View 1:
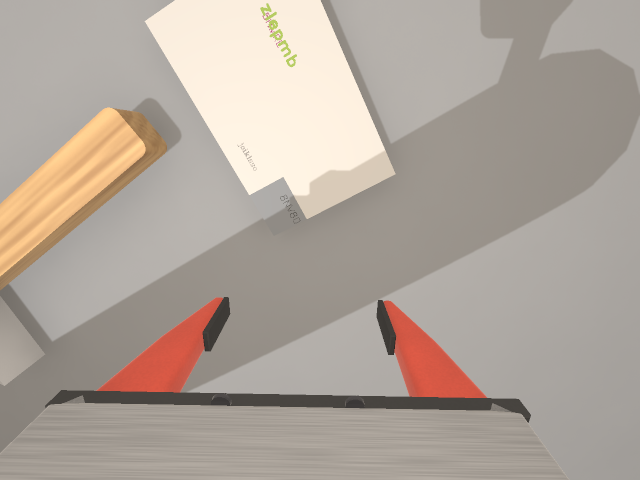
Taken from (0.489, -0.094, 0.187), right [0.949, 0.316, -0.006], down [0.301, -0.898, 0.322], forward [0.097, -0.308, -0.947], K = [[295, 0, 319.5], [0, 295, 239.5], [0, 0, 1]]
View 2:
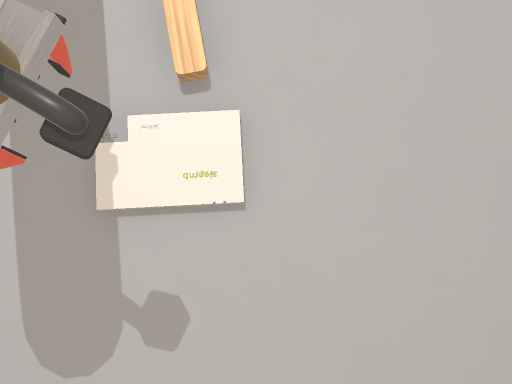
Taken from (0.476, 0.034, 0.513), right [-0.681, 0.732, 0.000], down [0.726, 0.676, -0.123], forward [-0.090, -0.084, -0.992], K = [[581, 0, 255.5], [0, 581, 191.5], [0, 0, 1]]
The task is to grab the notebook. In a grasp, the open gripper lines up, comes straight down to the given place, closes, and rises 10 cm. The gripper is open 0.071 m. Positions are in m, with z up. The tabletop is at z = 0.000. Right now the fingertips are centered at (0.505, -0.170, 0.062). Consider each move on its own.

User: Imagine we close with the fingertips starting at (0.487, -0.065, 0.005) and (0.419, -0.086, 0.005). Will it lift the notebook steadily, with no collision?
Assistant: No

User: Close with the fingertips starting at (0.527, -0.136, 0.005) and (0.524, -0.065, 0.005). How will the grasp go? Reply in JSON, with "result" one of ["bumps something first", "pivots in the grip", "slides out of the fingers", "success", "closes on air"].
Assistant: {"result": "slides out of the fingers"}

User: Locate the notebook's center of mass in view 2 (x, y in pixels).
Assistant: (169, 160)

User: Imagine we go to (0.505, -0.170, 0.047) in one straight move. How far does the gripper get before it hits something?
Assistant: All the way
